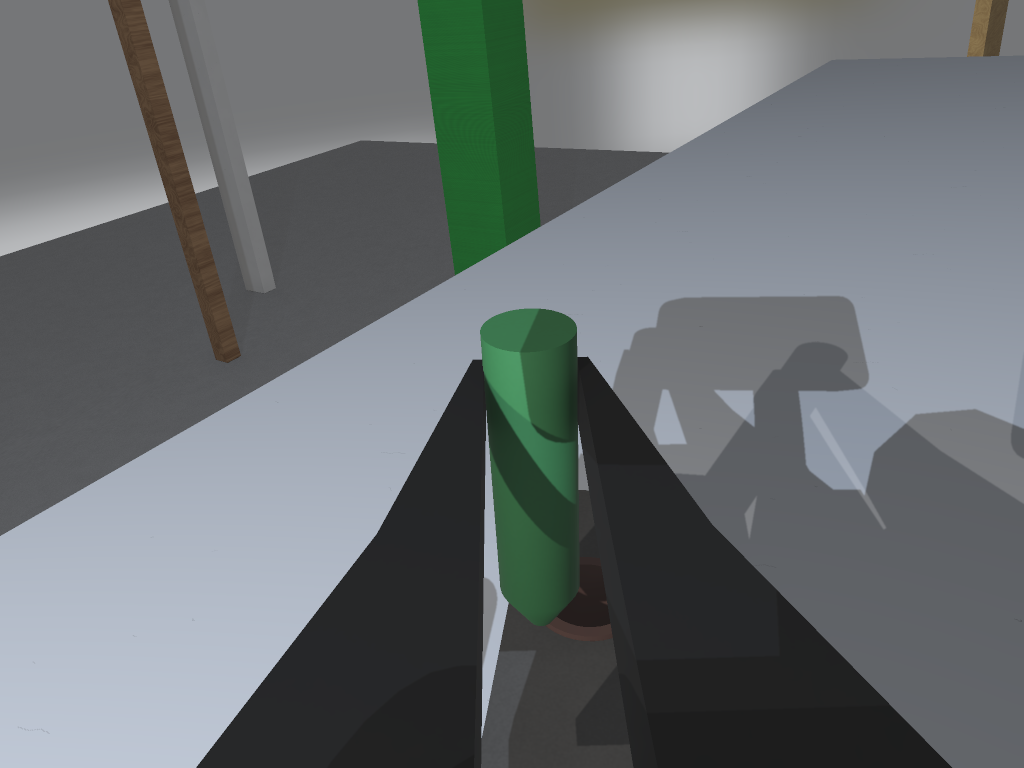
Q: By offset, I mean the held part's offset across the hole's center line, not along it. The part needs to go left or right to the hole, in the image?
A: Right
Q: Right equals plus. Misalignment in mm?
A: -10.5 mm
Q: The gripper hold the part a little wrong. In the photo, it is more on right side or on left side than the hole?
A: Left side
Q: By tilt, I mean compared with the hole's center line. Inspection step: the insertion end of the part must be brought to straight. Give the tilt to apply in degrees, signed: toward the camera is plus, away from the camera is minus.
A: 2.1°
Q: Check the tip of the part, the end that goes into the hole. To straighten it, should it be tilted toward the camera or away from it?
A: Toward the camera
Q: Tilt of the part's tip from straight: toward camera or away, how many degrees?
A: Away, 2.1°
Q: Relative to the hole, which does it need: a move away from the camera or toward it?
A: away
